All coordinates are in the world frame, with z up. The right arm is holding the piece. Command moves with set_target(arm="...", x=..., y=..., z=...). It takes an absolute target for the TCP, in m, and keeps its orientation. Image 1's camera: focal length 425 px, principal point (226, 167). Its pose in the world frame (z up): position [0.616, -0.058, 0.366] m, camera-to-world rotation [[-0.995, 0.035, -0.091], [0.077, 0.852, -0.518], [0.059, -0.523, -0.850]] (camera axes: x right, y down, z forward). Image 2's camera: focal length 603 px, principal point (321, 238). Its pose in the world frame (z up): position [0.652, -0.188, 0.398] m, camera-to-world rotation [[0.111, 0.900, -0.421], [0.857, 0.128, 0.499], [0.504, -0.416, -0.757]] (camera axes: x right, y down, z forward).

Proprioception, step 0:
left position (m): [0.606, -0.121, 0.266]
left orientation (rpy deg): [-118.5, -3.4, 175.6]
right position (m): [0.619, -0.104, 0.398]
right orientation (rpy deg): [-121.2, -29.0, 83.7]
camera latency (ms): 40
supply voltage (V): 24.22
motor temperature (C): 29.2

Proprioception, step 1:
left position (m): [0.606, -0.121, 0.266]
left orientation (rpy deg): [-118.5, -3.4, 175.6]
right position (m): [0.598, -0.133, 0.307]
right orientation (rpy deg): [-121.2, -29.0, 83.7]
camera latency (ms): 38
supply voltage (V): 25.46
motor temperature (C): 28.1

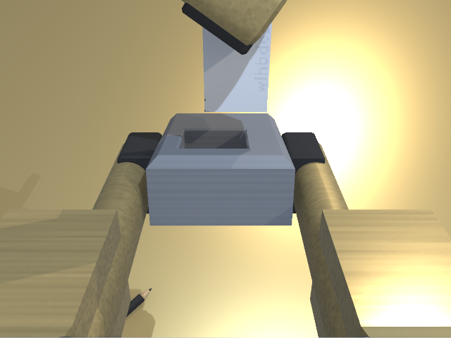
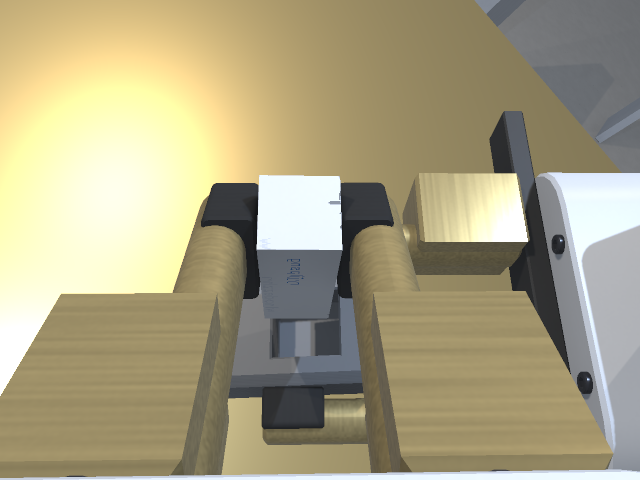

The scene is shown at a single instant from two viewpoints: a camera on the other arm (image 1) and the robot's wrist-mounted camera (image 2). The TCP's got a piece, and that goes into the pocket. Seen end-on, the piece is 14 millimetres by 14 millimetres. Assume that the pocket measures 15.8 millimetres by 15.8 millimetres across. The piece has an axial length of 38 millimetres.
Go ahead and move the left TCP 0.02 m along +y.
set_target(arm="left", x=0.606, y=-0.101, z=0.266)
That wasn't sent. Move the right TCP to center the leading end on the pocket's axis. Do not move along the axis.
set_target(arm="right", x=0.603, y=-0.133, z=0.307)
